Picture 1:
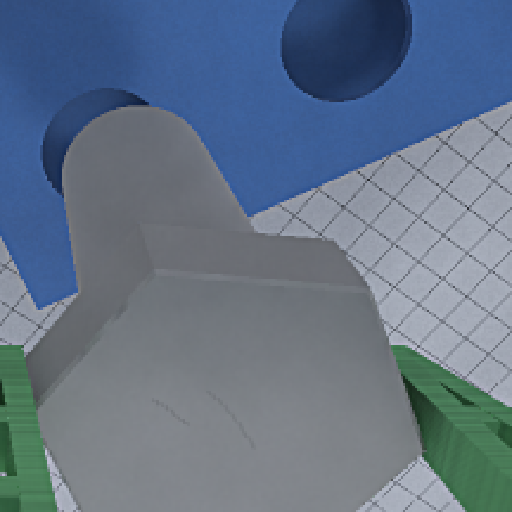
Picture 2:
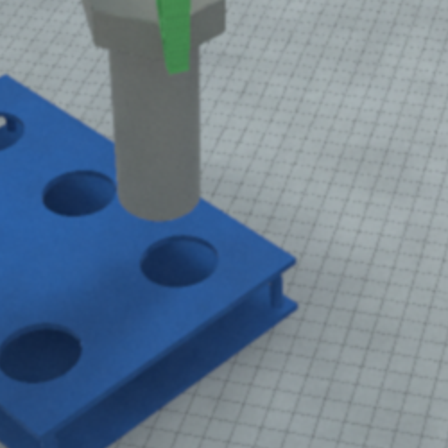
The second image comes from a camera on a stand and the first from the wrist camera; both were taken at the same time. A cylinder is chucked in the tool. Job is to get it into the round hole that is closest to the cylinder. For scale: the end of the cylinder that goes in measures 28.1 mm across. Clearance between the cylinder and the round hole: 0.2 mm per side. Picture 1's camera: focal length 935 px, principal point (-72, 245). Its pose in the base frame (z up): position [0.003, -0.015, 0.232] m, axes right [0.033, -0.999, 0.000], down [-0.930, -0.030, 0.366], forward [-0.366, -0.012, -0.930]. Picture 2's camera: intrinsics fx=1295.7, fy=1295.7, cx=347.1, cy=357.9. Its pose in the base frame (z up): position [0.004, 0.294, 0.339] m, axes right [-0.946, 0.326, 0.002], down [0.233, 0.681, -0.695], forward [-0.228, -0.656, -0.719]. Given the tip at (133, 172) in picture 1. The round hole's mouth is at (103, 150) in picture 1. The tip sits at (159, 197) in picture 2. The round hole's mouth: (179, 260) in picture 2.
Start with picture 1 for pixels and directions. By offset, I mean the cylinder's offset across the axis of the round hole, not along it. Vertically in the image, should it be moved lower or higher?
Lower

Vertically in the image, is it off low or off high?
High

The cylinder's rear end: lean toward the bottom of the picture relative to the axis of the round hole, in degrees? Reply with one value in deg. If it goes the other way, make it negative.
3

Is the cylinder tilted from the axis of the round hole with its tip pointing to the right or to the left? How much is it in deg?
right, 4°

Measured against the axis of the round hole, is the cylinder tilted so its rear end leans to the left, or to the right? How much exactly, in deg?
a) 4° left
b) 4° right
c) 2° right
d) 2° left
a
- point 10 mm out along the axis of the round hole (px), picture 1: (111, 163)
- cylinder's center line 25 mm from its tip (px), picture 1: (151, 223)
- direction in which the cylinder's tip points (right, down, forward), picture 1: [0.07, -0.42, 0.91]
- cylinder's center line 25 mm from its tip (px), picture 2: (157, 140)
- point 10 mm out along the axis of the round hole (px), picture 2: (176, 239)
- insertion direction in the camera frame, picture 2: [0.00, 0.69, 0.72]
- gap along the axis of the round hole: 30.3 mm
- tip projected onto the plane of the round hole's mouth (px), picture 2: (168, 263)
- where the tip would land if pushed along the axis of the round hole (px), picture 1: (105, 132)
